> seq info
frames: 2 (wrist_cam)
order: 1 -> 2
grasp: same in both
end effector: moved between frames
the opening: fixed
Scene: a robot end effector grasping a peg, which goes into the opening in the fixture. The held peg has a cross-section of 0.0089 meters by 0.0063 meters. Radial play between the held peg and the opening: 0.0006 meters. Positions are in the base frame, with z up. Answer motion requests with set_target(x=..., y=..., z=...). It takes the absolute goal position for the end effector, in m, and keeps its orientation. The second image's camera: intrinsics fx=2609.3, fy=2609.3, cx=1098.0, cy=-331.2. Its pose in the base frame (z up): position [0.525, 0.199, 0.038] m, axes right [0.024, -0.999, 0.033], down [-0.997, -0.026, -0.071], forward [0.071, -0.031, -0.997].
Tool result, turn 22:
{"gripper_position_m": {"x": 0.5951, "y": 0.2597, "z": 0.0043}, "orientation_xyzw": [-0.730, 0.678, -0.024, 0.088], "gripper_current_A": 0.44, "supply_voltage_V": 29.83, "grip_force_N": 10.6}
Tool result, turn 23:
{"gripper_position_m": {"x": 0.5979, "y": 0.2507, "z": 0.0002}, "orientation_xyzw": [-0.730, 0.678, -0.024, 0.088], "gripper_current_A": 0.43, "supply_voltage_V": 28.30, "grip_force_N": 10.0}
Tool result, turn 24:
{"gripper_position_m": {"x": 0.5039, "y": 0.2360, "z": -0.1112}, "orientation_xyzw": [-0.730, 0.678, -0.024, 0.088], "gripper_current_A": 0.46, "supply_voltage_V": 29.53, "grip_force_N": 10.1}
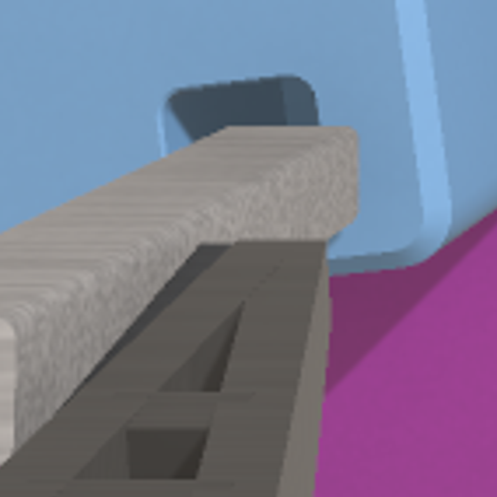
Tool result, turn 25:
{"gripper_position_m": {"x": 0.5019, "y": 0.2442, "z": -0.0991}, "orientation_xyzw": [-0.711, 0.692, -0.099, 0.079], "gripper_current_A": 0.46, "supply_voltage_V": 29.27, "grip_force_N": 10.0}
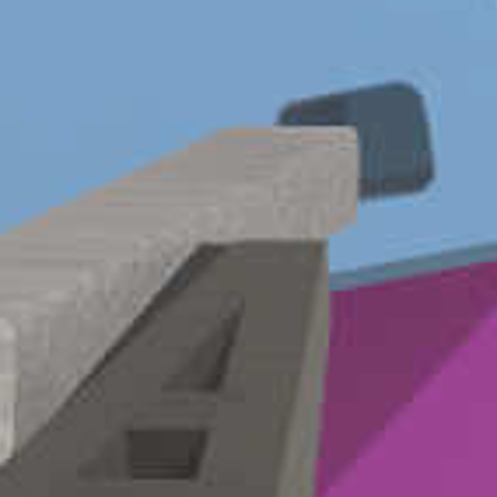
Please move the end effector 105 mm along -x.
set_target(x=0.3969, y=0.2442, z=-0.0991)
